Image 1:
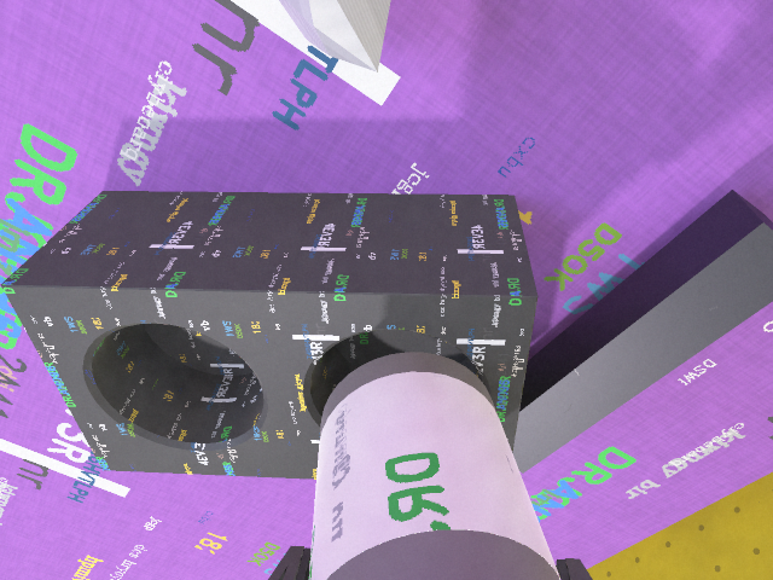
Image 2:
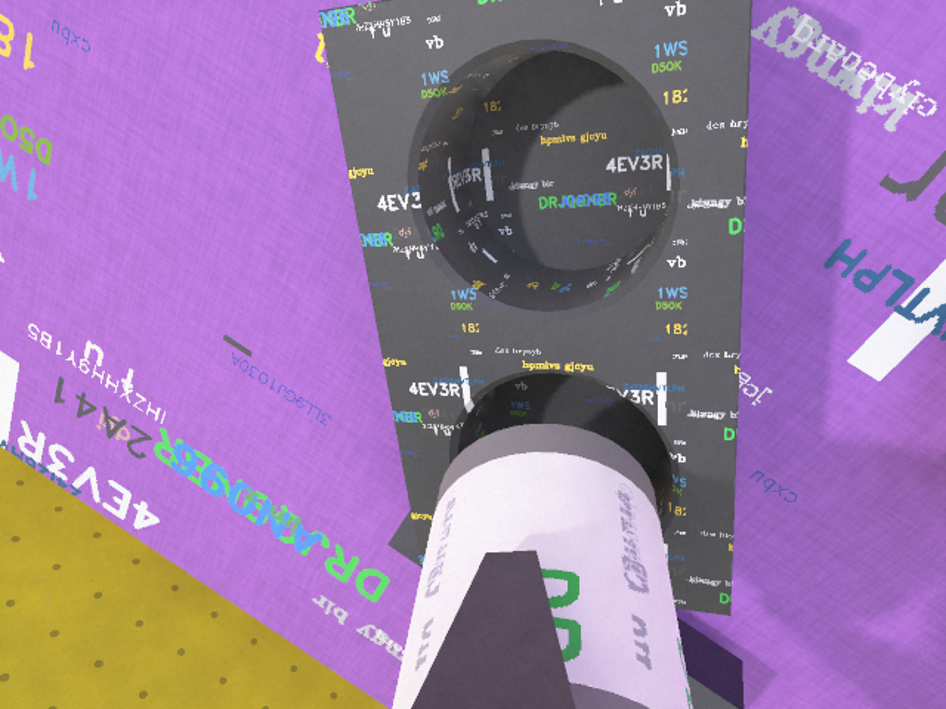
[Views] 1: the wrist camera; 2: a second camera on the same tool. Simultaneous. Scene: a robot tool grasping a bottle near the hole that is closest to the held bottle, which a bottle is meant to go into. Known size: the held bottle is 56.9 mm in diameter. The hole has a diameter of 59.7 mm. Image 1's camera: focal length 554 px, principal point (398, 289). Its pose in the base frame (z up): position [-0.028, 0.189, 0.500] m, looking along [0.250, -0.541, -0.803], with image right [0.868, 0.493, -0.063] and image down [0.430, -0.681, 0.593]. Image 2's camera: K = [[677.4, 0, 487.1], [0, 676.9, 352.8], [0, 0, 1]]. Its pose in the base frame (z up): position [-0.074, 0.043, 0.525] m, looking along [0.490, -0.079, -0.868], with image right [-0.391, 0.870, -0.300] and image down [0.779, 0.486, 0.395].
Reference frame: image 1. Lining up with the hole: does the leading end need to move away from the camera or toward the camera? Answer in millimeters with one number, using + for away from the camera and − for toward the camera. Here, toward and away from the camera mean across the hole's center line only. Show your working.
Image 1: leading end at (408, 423), hole at (396, 400)
Image 2: leading end at (545, 504), hole at (558, 475)
Let g be the gap along the axis, d the offset away from image 1's camera, and s the offset to the right in image 1
s ≈ 4.4 mm
In image 1 it looks 6.9 mm out along the axis: 0.74 g + 0.67 d - 0.01 s = 6.9
In image 2 it looks -0.5 mm across the axis (right is positive): -0.95 d + 0.3 s = -0.5
Solving: g = 7.6 mm, d = 1.9 mm
=> -1.9
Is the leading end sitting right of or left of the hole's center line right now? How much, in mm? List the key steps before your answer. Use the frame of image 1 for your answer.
Leading end at (408, 423), hole at (396, 400)
Gap along the axis ≈ 7.6 mm
Pushed straight in, it lands at (409, 405)
Its miss has a component of 13.0 px right
Scale that way ≈ 2.94 px/mm
Offset = 13.0 / 2.94 = 4.4 mm
=> 4.4 mm right
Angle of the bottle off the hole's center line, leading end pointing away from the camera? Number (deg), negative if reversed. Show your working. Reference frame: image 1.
If it were straight, the bottle would be seen about 50° from end-on
It's seen about 39° from end-on
Its back end leans 50 - 39 = 11° toward the camera, so its leading end points away from the camera
=> 11
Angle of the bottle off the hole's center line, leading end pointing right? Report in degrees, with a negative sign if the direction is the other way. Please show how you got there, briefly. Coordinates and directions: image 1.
Leading end at (408, 423)
50 mm back along its center line: (426, 551)
If it were straight, that would be at (398, 576)
The difference has a component of 25.5 px right
At about 3.96 px/mm, that's 25.5 / 3.96 = 6.4 mm
Its back end leans asin(6.4 / 50) = 7° that way, so its leading end points left
=> -7
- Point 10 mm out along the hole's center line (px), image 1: (394, 423)
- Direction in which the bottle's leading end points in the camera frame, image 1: [-0.08, -0.42, 0.90]
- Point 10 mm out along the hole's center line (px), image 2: (550, 496)
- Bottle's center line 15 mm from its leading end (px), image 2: (544, 547)
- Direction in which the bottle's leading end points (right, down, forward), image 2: [0.09, -0.52, 0.85]
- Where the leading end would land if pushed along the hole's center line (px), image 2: (552, 488)
